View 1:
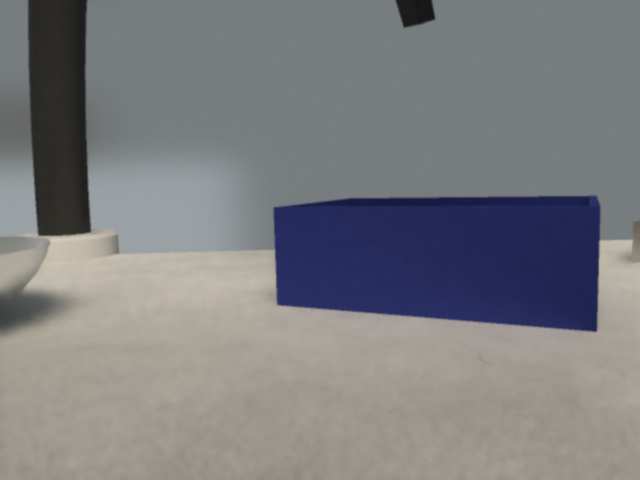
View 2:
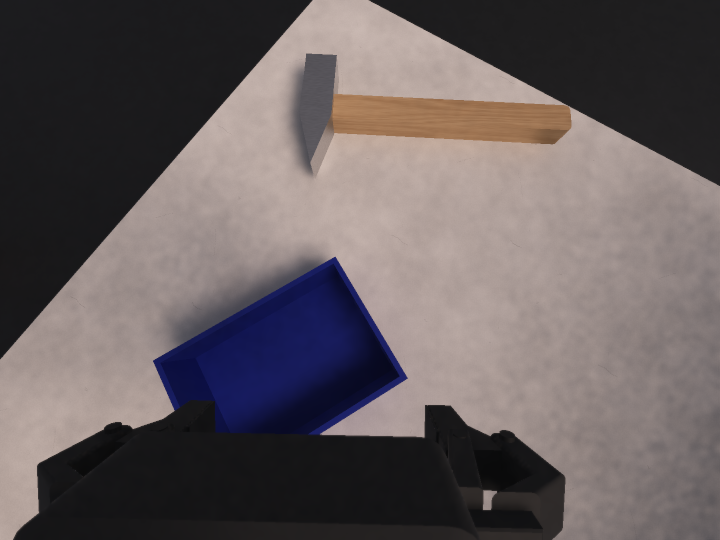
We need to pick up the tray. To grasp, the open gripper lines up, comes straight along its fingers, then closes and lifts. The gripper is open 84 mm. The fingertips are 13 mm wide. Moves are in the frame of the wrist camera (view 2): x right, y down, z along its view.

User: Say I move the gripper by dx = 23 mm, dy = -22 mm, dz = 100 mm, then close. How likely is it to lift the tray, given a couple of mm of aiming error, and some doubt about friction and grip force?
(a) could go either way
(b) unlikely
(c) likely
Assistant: a

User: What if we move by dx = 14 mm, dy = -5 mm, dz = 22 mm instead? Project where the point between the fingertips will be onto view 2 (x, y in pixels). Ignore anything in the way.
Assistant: [356, 385]

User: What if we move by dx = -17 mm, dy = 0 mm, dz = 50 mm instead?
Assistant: [301, 376]

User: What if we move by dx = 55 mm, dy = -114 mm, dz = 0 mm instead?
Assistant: [456, 133]

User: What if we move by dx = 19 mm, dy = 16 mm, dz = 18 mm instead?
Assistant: [365, 433]
